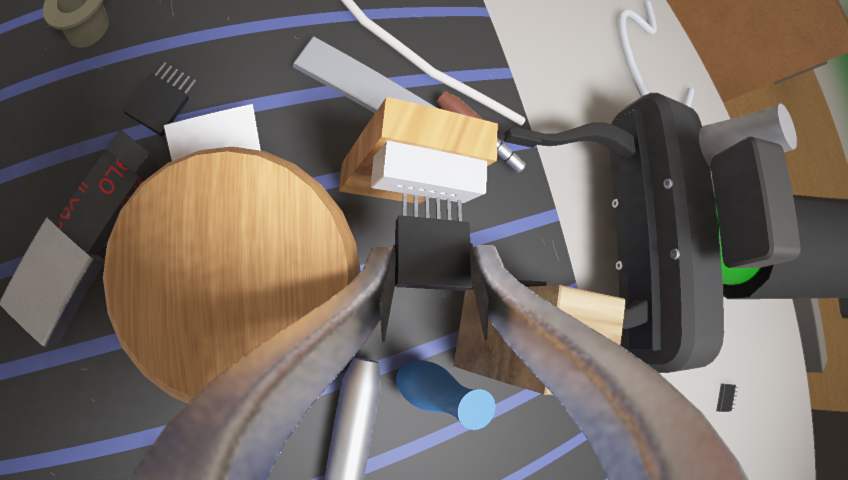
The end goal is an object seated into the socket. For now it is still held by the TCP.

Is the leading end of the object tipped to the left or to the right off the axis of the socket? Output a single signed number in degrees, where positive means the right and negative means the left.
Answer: -4

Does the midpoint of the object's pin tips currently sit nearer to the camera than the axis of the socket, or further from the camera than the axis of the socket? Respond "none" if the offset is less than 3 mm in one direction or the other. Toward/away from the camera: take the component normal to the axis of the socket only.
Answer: none

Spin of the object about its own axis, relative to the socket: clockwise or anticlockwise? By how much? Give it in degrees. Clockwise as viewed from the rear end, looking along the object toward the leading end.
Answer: 5 deg anticlockwise

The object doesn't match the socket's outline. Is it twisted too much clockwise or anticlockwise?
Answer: anticlockwise

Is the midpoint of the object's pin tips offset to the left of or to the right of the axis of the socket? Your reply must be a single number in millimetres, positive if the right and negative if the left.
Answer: 1.6

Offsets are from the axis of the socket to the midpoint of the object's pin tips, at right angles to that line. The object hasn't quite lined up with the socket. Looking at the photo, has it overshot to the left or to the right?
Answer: It has overshot to the right.

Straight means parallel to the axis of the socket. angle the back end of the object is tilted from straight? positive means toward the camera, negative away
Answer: +10°

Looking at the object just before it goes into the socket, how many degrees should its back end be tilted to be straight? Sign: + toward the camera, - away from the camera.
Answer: -10°

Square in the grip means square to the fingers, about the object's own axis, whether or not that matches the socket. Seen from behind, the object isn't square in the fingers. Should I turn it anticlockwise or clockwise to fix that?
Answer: anticlockwise

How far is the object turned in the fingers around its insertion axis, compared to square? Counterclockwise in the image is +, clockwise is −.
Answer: -18°

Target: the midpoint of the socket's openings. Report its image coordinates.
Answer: [427, 190]

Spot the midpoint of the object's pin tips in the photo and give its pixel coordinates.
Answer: [432, 197]

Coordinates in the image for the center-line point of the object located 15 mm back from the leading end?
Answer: [433, 243]

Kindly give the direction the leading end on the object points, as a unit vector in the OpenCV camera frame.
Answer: [-0.01, -0.94, 0.33]

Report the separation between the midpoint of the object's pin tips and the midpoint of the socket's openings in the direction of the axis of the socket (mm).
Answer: 1.7

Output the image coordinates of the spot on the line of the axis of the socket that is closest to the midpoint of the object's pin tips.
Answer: [427, 196]

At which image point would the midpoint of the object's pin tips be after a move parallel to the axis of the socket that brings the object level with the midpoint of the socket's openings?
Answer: [432, 191]
